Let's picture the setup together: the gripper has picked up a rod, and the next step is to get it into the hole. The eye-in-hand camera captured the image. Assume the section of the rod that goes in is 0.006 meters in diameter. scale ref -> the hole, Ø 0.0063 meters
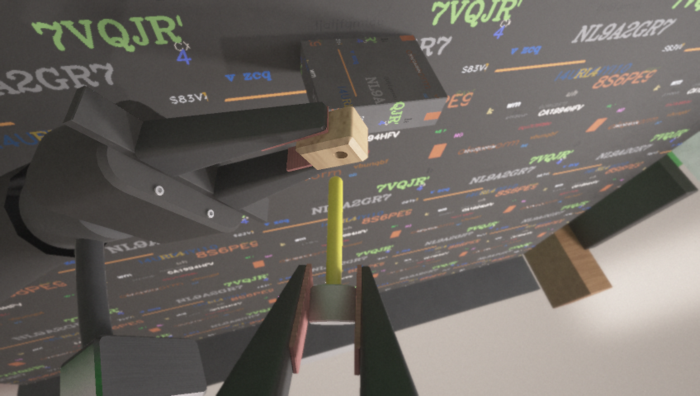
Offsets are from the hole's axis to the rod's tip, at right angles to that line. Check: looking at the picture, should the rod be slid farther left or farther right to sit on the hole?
Farther right
